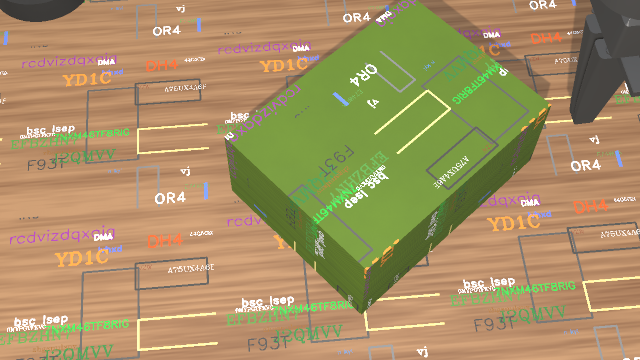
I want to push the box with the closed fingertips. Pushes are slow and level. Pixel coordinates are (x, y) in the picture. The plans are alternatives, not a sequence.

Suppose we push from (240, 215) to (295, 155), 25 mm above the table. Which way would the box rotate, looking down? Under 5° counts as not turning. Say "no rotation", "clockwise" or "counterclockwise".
clockwise

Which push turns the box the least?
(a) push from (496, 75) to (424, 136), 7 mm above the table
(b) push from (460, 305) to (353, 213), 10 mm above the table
(a)

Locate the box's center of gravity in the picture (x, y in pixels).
(386, 149)

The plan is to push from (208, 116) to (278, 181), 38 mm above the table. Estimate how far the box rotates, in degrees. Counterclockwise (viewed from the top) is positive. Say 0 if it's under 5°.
18

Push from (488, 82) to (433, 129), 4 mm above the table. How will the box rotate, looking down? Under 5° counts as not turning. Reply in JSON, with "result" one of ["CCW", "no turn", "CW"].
{"result": "no turn"}

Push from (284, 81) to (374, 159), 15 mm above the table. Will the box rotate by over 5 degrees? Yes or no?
No

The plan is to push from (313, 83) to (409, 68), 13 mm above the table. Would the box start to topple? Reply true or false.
false

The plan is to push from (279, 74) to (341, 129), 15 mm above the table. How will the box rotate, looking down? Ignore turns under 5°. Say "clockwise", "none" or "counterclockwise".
none
